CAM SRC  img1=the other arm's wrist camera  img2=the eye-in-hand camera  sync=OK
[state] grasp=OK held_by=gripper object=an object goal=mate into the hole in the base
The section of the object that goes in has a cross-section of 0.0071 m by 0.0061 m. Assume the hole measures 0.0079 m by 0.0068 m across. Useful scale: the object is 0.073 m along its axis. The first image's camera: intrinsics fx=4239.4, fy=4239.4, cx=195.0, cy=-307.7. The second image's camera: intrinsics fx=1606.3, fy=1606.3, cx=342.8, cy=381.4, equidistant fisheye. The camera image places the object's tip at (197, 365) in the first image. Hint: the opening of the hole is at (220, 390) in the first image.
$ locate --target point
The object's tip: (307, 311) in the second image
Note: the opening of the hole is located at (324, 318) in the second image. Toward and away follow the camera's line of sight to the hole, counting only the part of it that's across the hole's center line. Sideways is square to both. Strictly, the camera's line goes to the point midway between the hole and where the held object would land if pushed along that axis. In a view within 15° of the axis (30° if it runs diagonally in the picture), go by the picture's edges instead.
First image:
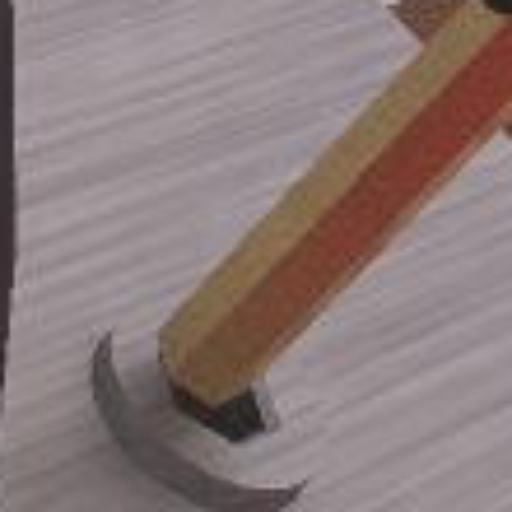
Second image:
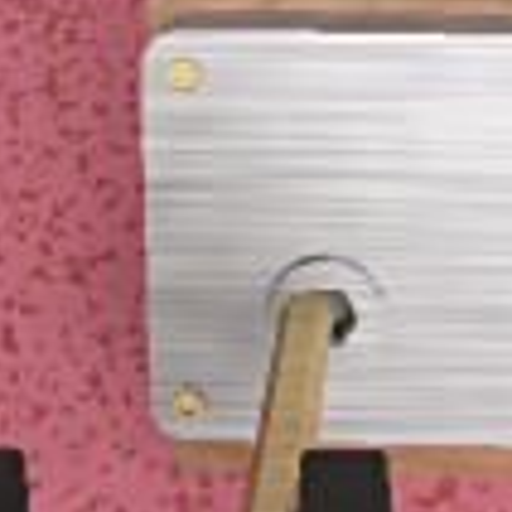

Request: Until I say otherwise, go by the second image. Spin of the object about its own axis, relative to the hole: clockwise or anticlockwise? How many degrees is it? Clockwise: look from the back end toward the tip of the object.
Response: anticlockwise, 1°
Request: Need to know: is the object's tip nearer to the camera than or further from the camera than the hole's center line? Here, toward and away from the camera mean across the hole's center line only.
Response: nearer
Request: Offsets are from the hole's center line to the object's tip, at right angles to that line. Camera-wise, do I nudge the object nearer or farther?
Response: farther
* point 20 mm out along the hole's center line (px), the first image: (380, 183)
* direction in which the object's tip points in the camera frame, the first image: [-0.54, 0.65, 0.53]
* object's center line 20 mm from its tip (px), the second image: (296, 380)
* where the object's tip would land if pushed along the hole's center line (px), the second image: (307, 307)
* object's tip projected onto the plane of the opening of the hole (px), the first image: (184, 382)
